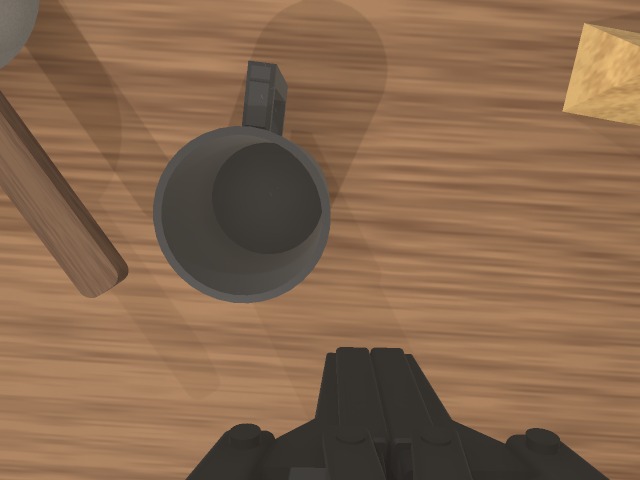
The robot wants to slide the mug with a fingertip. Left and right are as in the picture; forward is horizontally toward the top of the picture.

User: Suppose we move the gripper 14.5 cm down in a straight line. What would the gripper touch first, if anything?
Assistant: The mug
